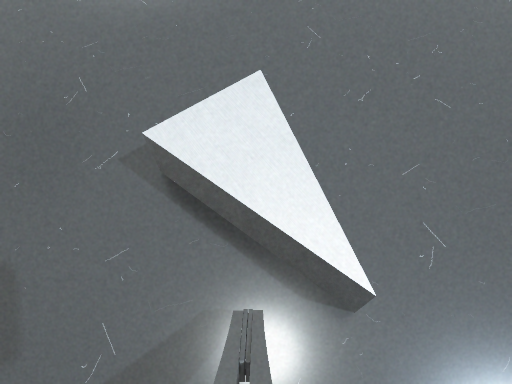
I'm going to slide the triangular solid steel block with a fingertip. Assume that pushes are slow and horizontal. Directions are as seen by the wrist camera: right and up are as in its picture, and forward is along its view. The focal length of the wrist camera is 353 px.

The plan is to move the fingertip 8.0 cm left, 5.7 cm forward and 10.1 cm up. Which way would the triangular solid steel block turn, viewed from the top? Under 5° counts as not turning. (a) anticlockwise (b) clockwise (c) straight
c

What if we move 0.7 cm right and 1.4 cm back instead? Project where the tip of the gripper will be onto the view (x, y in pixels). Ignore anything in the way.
[266, 330]

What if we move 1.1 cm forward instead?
[248, 307]
